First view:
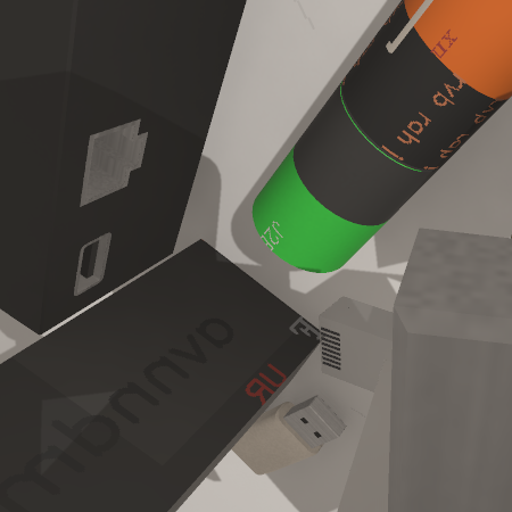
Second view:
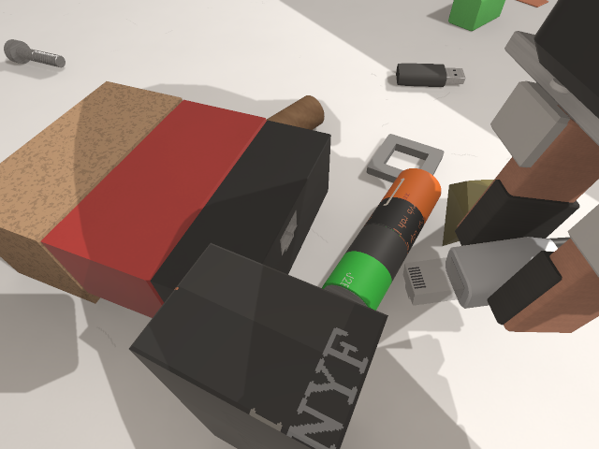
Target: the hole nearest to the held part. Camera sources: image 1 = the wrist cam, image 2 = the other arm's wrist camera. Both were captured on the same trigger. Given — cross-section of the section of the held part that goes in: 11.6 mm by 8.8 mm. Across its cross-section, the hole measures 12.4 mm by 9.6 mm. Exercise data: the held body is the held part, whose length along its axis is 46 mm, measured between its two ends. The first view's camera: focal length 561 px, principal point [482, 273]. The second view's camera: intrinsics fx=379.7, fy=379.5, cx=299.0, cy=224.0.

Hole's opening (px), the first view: [110, 162]
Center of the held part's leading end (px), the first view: [331, 333]
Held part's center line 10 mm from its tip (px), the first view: [383, 352]
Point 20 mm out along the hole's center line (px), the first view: [218, 238]
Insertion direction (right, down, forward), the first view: [-0.81, -0.58, -0.06]
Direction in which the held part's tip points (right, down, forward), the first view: [-0.92, -0.27, 0.27]
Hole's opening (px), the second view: [289, 232]
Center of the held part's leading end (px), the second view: [408, 284]
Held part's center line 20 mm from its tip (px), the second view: [472, 275]
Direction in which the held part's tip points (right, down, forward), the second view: [-0.99, 0.14, 0.03]
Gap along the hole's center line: 43 mm
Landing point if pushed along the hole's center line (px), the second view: [283, 245]
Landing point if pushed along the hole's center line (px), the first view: [113, 182]
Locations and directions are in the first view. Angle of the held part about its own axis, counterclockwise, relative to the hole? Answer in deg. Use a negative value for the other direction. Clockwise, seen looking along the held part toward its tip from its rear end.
-1
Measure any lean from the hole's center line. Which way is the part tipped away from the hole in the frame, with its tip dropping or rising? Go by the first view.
dropping
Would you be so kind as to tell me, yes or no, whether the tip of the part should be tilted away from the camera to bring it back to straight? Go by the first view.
No
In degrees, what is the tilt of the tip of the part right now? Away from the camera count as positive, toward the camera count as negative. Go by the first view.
+24°
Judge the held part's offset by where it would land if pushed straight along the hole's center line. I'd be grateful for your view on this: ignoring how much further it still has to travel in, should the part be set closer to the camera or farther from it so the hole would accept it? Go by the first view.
closer
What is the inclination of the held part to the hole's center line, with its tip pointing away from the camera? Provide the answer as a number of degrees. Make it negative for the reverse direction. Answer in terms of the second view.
-11
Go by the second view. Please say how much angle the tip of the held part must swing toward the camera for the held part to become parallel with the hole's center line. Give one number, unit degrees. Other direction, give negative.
-11
